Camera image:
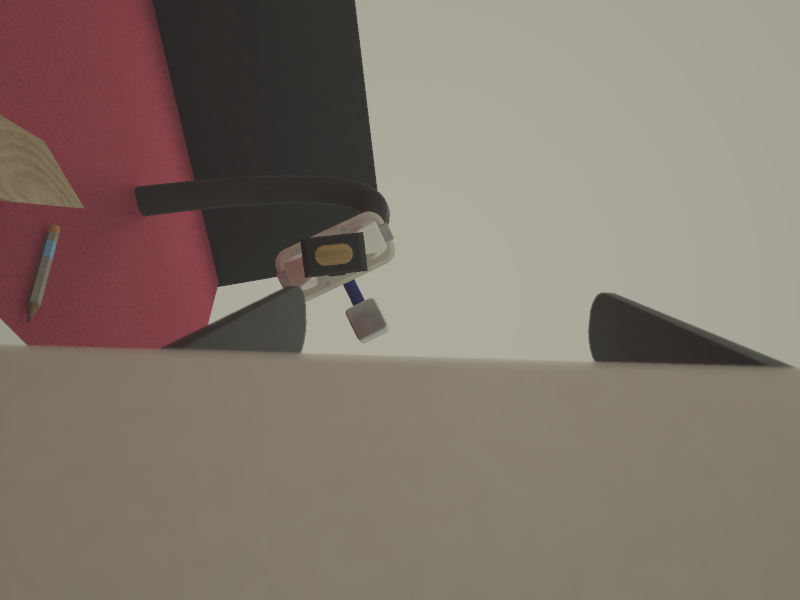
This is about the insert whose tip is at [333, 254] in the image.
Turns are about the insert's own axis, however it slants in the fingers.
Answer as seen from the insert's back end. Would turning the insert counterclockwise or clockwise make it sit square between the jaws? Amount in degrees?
19° clockwise
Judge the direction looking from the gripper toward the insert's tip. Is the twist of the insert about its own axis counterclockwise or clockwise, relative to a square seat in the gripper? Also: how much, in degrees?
19° counterclockwise
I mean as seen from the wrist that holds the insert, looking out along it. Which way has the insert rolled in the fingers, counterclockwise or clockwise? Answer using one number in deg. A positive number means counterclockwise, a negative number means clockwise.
+19
